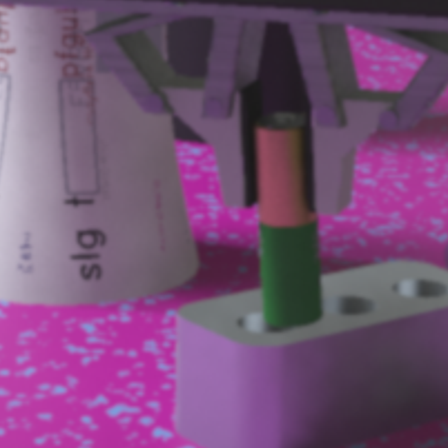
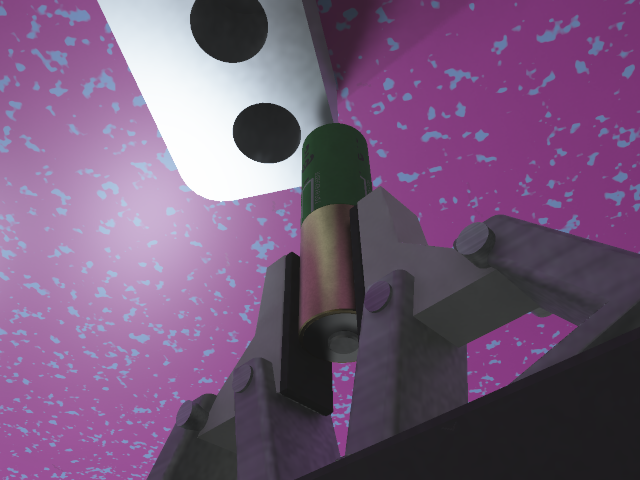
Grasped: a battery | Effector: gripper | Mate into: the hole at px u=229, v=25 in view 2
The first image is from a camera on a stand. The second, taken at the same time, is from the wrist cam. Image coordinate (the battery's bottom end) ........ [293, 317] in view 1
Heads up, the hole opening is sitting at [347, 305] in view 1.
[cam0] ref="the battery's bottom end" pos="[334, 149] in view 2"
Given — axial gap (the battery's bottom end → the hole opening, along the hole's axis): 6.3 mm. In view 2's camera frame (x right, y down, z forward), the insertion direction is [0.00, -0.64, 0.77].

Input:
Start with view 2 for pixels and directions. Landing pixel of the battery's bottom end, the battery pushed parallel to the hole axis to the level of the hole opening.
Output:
[334, 135]
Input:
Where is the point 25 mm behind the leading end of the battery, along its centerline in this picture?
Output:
[338, 229]
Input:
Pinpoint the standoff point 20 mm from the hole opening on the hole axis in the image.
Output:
[215, 66]
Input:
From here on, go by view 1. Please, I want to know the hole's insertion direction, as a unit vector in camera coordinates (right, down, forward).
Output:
[-0.07, 0.96, 0.27]
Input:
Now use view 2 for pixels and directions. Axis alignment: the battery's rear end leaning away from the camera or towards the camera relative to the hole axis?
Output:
Away
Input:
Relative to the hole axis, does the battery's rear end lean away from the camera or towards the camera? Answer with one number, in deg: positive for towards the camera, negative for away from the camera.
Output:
-4.9
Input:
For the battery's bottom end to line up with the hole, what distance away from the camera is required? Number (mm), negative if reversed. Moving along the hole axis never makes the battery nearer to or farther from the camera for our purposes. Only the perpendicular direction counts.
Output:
-21.5
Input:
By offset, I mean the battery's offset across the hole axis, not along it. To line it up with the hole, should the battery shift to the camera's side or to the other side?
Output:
the camera's side
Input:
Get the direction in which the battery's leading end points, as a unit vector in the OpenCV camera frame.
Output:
[-0.01, -0.70, 0.71]
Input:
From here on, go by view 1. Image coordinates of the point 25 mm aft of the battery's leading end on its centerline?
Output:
[288, 220]
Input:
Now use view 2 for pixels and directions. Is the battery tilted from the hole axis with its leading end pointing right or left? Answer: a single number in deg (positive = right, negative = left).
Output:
-1.3
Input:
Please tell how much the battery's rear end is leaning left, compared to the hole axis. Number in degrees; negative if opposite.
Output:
-1.3
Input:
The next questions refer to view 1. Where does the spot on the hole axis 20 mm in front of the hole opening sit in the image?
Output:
[350, 230]
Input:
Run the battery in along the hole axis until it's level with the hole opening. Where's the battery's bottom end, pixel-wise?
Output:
[292, 342]
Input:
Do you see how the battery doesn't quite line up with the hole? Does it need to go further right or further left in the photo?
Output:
It needs to go further right.
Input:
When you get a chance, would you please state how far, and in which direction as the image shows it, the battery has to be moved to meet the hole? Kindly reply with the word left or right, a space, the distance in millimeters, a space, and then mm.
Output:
right 13.3 mm
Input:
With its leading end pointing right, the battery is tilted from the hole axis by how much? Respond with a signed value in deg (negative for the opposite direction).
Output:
4.3
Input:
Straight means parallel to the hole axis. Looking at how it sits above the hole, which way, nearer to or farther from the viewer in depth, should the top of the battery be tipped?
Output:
Away from the viewer
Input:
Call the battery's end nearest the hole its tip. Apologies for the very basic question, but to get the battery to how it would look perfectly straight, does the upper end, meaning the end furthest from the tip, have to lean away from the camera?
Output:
Yes
